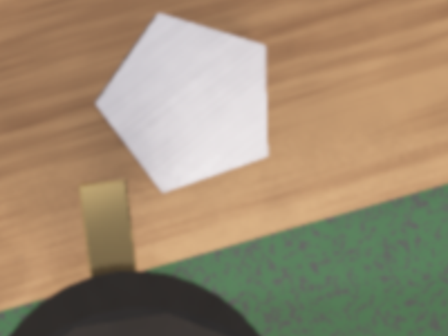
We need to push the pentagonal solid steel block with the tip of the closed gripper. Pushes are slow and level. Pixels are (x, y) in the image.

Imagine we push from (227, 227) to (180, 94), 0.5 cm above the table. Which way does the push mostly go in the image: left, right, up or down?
up

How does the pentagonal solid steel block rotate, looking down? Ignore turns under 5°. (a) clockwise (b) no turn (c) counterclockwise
b
